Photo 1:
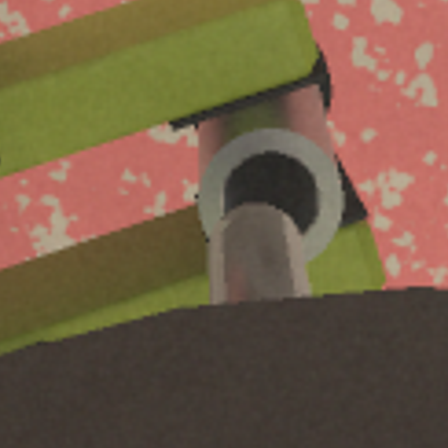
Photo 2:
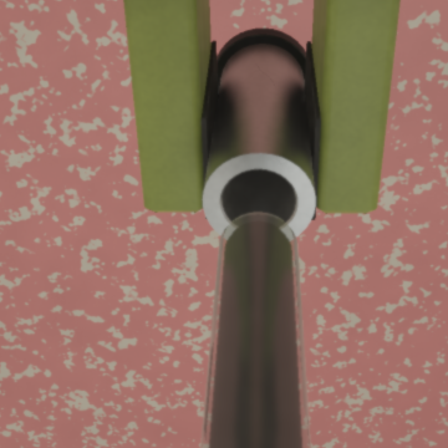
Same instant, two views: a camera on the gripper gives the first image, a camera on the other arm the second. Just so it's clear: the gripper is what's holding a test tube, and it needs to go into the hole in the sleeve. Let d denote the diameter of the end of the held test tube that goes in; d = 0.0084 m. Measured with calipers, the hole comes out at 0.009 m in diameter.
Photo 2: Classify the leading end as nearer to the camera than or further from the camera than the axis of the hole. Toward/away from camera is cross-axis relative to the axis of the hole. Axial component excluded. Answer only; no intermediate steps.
Nearer

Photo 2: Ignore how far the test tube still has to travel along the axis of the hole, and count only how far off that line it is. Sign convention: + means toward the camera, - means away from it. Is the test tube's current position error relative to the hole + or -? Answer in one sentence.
The error is +.

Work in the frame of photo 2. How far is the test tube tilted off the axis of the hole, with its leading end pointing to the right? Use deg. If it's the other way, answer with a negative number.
-0.5

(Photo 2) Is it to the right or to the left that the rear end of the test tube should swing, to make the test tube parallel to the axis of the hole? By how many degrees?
0.5° left

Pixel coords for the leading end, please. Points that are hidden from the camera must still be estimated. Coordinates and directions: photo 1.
[254, 246]

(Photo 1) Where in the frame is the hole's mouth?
[270, 200]

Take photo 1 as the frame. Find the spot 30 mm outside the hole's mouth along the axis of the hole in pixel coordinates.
[285, 332]

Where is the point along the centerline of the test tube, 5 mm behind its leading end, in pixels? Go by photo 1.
[256, 267]

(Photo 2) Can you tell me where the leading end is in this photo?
[258, 241]

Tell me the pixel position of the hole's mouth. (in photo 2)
[258, 202]

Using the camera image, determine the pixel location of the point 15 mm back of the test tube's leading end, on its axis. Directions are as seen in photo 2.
[257, 342]

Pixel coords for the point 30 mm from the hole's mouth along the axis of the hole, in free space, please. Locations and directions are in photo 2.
[253, 394]

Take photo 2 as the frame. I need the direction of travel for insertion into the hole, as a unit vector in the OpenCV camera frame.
[0.02, -0.46, 0.89]

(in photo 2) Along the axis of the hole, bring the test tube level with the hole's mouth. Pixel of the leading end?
[259, 189]

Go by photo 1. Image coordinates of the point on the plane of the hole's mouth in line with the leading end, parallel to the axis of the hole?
[251, 205]
